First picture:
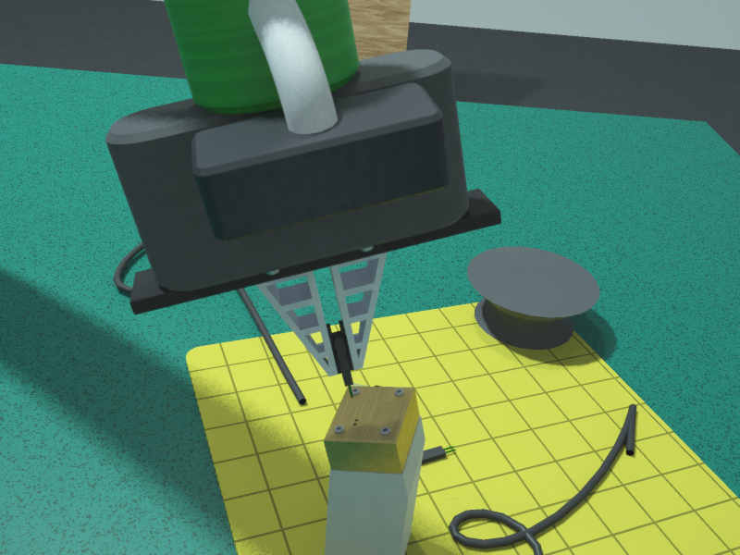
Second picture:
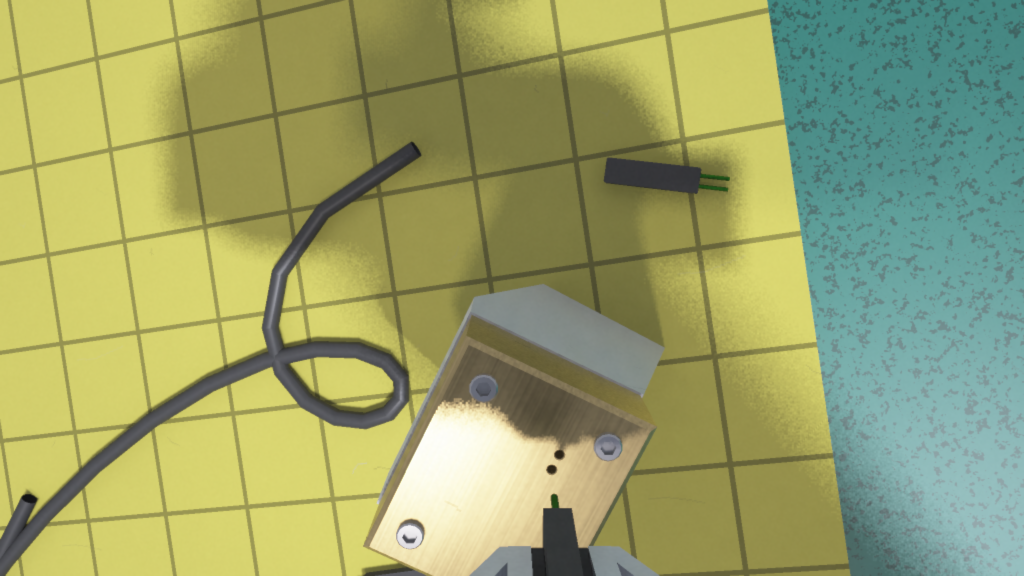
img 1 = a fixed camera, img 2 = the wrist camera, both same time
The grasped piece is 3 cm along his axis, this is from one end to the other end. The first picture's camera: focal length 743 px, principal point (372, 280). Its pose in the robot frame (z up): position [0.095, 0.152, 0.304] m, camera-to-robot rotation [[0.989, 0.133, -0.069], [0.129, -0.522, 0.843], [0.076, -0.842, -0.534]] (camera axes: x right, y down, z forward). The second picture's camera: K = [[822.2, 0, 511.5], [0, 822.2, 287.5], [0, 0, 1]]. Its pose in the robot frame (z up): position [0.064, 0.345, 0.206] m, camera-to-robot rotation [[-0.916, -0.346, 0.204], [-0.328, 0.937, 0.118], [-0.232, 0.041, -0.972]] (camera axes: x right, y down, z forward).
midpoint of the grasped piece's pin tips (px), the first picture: (351, 395)
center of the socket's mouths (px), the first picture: (355, 422)
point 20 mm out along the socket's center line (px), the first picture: (346, 383)
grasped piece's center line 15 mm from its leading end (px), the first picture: (344, 365)
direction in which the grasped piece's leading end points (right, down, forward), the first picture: [0.18, 0.86, 0.47]
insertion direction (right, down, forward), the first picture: [0.18, 0.86, 0.47]
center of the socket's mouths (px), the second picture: (555, 462)
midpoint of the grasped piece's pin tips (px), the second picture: (554, 506)
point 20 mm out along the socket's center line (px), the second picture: (564, 522)
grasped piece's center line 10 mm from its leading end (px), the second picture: (558, 541)
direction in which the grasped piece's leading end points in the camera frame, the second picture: [0.00, -0.16, 0.99]
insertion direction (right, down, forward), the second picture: [0.00, -0.16, 0.99]
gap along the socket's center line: 13.1 mm
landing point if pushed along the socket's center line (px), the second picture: (549, 468)
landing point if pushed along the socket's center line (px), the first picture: (357, 420)
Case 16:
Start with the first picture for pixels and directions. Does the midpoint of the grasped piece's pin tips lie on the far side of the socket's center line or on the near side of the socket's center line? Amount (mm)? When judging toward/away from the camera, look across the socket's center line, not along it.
far side, 1.0 mm
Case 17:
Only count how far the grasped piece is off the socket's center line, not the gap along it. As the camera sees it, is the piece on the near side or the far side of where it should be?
the far side
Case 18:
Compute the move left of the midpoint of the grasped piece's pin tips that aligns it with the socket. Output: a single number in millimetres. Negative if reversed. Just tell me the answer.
0.9
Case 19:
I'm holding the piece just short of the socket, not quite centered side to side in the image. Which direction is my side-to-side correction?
Leftward.
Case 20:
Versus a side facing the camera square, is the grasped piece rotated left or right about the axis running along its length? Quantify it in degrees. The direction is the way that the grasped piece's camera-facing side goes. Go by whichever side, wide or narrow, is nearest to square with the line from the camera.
Can't tell exactly from this view: probably between 4° left and 40° right. A closer look or another angle would help.
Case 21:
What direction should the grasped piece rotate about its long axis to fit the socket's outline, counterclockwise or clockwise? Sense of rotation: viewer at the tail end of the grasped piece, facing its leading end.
clockwise
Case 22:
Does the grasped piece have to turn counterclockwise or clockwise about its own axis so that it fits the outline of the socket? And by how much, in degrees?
clockwise, 26°
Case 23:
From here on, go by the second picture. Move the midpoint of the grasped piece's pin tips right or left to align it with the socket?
right
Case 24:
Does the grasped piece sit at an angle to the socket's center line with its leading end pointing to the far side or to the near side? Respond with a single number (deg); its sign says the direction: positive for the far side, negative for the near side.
0
